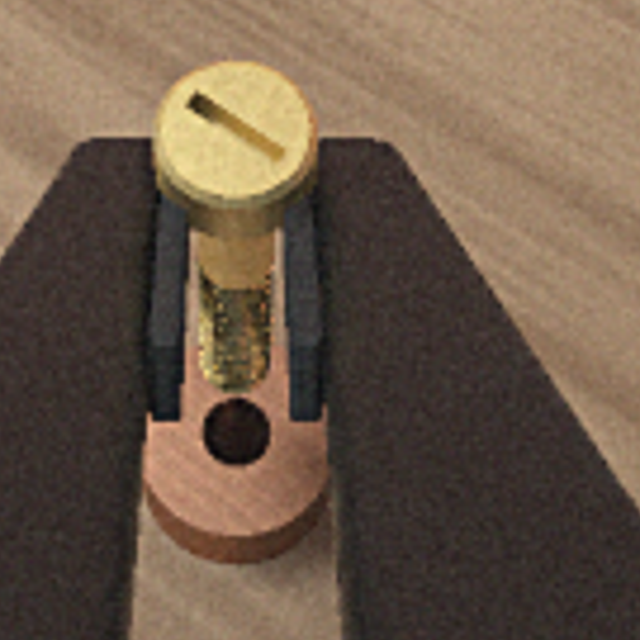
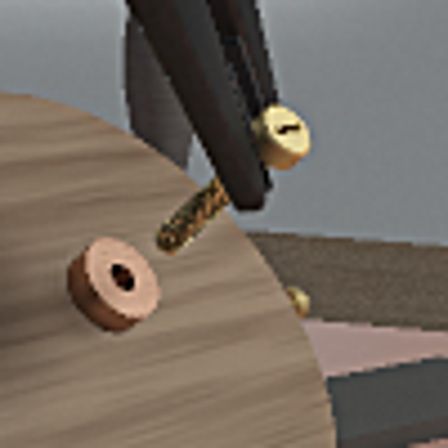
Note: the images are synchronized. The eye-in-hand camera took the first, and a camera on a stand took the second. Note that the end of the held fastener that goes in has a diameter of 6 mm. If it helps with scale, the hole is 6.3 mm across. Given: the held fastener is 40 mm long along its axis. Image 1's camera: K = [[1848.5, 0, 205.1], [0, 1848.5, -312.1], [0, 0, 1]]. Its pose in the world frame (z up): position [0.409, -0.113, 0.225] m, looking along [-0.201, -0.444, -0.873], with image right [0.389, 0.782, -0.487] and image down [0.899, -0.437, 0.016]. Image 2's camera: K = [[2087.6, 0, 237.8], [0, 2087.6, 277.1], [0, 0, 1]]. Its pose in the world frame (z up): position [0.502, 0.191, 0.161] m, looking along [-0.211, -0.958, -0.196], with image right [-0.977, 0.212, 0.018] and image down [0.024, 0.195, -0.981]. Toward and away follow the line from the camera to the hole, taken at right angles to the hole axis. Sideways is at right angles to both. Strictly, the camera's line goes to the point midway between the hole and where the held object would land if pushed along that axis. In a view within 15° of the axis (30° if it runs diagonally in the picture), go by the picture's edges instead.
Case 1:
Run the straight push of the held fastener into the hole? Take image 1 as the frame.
No. Tilt the held fastener's rear end 3° away from the viewer, pivoting on its tip. Then guide it straight in.
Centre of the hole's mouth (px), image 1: [236, 432]
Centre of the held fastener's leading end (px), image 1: [236, 361]
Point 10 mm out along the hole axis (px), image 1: [236, 382]
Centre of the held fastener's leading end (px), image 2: [165, 242]
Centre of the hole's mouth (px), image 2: [122, 277]
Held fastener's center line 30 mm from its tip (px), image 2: [257, 158]
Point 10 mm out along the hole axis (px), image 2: [153, 252]
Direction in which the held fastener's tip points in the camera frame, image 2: [-0.59, 0.52, 0.61]
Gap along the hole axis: 1.38 cm
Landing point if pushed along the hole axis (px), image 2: [123, 277]
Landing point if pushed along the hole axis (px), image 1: [236, 431]
